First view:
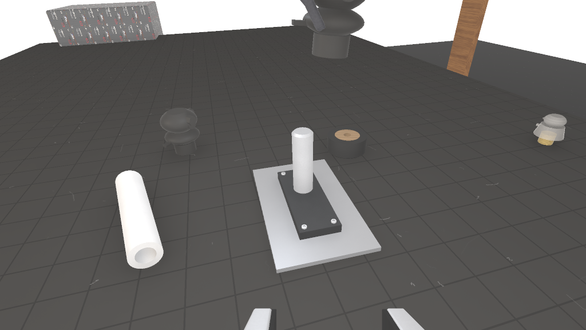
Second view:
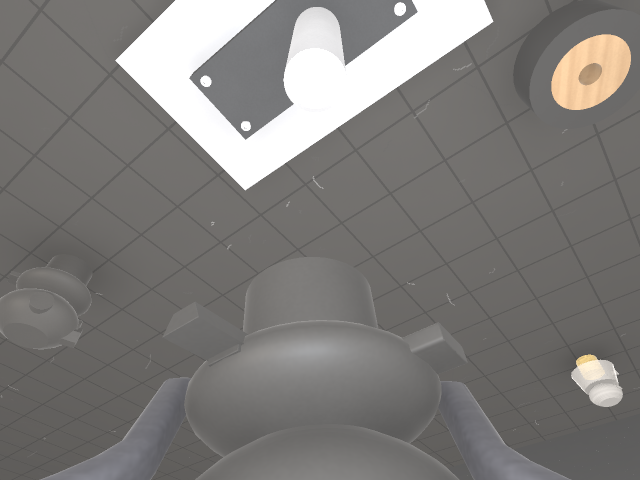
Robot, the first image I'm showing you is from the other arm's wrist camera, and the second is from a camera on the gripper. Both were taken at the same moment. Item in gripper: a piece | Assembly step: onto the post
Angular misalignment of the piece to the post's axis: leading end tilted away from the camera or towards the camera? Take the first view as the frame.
Towards

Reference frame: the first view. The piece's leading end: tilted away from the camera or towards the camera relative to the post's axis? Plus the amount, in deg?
Towards, 2°

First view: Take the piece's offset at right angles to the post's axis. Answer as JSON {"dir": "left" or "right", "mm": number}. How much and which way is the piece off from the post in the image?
{"dir": "right", "mm": 22}

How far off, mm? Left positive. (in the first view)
-22 mm

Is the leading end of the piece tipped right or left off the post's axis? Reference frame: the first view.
Left

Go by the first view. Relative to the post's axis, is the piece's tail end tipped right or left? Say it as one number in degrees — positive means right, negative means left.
5

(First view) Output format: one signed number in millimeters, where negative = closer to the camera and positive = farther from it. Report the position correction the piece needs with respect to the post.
8
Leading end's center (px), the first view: (329, 55)
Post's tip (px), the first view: (302, 130)
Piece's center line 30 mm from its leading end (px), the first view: (334, 10)
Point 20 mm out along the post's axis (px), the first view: (302, 109)
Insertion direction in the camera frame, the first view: [0.03, 0.85, 0.53]
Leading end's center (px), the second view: (308, 299)
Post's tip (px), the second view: (315, 84)
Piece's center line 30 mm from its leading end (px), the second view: (316, 444)
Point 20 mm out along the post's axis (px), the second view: (314, 109)
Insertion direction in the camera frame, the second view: [0.00, -0.63, 0.77]
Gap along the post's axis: 67 mm
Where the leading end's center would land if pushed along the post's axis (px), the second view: (313, 152)
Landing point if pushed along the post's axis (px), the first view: (326, 135)

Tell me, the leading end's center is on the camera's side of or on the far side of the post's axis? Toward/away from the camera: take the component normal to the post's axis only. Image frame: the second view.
Far side

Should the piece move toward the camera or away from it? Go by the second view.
toward
